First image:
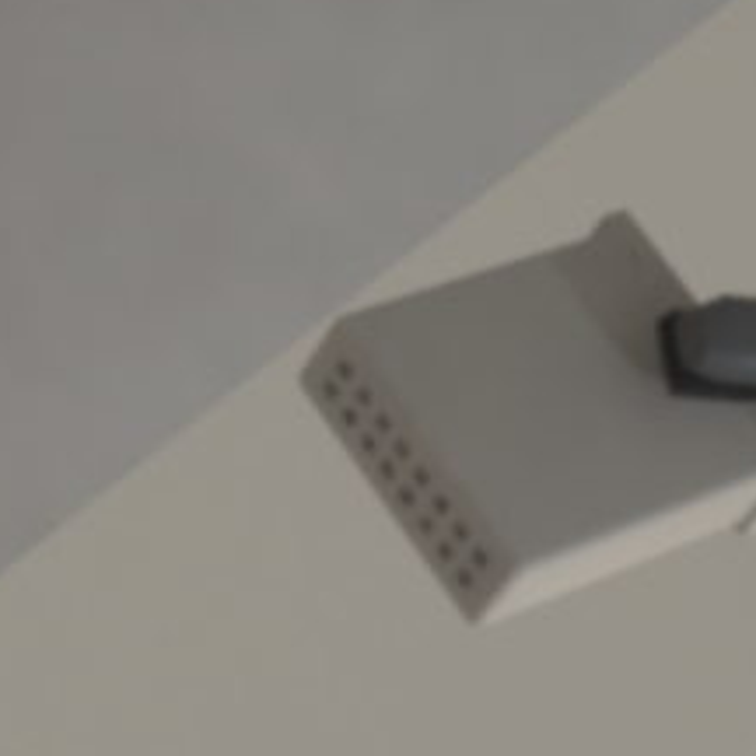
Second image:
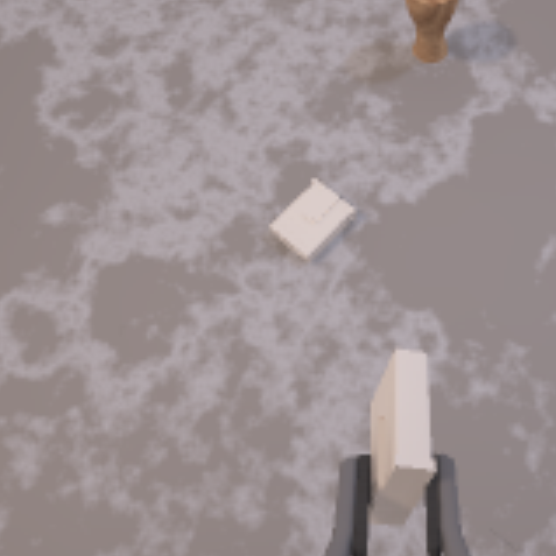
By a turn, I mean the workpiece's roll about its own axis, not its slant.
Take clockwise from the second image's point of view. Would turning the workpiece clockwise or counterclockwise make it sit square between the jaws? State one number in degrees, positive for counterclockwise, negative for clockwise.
17

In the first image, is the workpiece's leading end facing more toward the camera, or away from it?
toward

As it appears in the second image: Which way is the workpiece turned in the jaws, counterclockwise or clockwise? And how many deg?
17 deg clockwise
